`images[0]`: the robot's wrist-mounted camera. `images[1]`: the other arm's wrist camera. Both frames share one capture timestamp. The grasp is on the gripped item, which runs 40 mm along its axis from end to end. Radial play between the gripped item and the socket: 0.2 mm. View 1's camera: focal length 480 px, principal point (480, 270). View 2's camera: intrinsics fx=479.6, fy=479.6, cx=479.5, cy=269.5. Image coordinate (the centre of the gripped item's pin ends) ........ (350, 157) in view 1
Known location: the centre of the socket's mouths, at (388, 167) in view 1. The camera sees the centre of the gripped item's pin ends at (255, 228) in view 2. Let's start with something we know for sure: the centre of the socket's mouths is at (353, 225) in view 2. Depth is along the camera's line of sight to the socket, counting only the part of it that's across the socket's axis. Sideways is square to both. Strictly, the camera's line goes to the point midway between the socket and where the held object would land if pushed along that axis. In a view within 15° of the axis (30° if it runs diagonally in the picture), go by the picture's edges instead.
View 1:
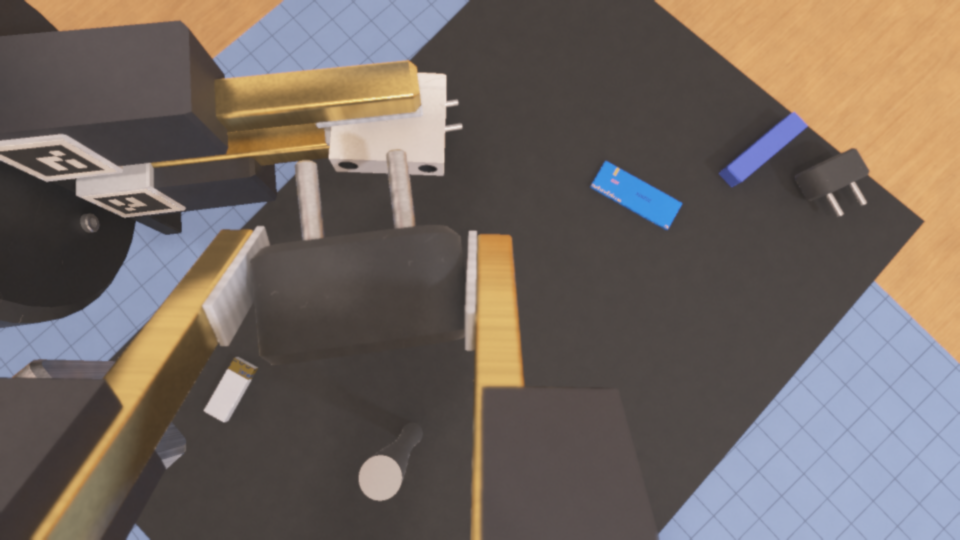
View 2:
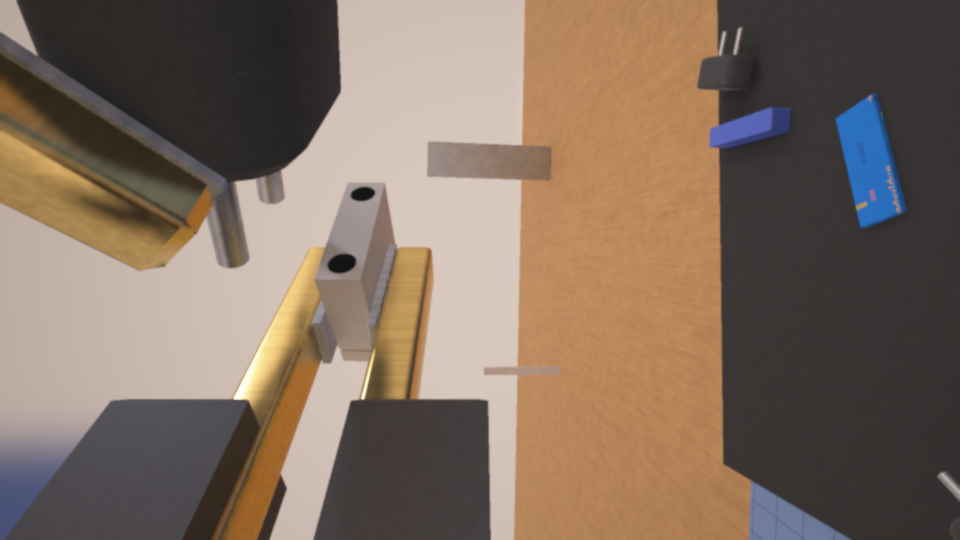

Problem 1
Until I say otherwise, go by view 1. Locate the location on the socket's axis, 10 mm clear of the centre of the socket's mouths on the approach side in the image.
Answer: (385, 206)
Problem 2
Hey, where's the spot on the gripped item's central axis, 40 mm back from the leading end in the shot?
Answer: (373, 347)
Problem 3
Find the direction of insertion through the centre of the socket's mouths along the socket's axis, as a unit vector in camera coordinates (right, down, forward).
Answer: [0.02, -0.98, 0.21]
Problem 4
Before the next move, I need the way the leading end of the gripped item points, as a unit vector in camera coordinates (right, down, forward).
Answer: [-0.13, -0.99, 0.07]
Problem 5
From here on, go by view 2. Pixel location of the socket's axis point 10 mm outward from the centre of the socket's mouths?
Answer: (341, 179)
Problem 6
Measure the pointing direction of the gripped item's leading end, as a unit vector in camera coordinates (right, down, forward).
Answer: [-0.13, 0.80, 0.59]
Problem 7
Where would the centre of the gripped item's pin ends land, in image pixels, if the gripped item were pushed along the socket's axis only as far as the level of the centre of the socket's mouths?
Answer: (263, 247)
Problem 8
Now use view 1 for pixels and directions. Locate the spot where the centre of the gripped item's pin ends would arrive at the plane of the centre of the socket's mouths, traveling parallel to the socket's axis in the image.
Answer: (352, 138)
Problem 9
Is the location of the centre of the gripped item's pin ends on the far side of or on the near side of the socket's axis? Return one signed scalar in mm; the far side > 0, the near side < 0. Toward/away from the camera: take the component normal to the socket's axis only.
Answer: -12.9
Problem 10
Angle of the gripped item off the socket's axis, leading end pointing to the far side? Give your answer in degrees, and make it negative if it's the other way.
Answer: -6
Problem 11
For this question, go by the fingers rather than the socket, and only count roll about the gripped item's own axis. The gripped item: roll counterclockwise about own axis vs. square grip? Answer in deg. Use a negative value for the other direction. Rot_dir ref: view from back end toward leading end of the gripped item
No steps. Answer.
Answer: -1
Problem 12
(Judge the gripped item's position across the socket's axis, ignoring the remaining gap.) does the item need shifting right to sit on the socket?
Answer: yes
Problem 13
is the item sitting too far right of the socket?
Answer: no
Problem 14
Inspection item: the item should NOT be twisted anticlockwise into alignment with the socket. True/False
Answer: True
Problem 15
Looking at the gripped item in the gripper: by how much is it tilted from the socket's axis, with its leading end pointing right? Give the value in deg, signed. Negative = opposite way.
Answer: -10
